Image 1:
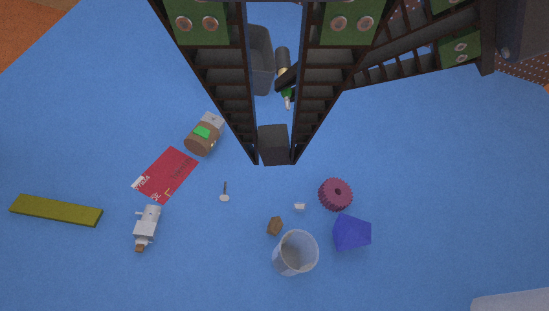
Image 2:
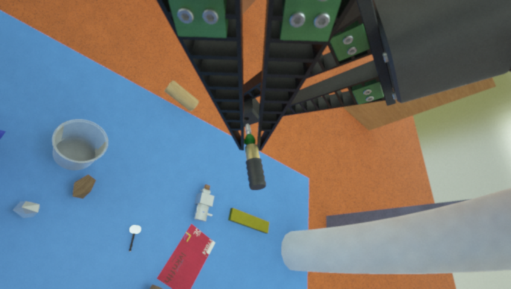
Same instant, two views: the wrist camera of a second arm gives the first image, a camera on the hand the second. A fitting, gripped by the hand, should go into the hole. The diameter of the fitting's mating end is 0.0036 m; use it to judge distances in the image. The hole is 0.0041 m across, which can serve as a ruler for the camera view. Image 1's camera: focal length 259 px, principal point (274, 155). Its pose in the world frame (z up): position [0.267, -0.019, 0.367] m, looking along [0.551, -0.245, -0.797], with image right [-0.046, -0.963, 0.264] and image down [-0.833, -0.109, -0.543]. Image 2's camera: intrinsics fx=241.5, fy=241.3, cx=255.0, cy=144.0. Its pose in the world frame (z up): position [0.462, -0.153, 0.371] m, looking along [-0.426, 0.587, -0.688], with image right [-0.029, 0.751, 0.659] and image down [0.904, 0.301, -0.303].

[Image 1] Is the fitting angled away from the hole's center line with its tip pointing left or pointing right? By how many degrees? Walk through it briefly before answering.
Tip at (288, 109)
30 mm back along its center line: (283, 70)
If it were straight, that would be at (286, 73)
The difference has a component of 2.6 px left
At about 1.5 px/mm, that's 2.6 / 1.5 = 1.7 mm
Its tail end leans asin(1.7 / 30) = 3° that way, so its tip points right
=> right, 3°

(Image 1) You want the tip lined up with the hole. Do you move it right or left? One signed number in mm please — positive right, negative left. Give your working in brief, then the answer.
Tip at (288, 109), hole at (276, 130)
Gap along the axis ≈ 11.8 mm
Pushed straight in, it lands at (288, 126)
Its miss has a component of 12.3 px right
Scale that way ≈ 1.65 px/mm
Offset = 12.3 / 1.65 = 7.5 mm
=> -7.5

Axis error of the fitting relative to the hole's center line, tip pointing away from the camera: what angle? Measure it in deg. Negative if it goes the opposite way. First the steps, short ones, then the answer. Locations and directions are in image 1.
Tip at (288, 109)
30 mm back along its center line: (283, 70)
If it were straight, that would be at (286, 73)
The difference has a component of 2.7 px toward the camera
At about 1.1 px/mm, that's 2.7 / 1.1 = 2.5 mm
Its tail end leans asin(2.5 / 30) = 5° that way, so its tip points away from the camera
=> 5

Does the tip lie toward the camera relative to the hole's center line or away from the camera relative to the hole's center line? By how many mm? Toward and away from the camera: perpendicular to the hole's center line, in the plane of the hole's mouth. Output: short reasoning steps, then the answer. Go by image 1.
Image 1: tip at (288, 109), hole at (276, 130)
Image 2: tip at (247, 124), hole at (246, 118)
Let g be the gap along the axis, d the offset away from image 1's camera, and s the offset to the right in image 1
s ≈ 7.5 mm
In image 1 it looks 12.8 mm out along the axis: 0.85 g - 0.53 d + 0.01 s = 12.8
In image 2 it looks 0.5 mm across the axis (right is positive): -0.86 d - 0.52 s = 0.5
Solving: g = 11.8 mm, d = -5.1 mm
=> toward, 5.1 mm
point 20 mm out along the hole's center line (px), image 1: (276, 104)
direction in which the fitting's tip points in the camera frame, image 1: [0.07, 0.93, -0.37]
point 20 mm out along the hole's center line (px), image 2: (247, 141)
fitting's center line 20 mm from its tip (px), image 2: (251, 149)
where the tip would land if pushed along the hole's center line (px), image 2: (246, 111)
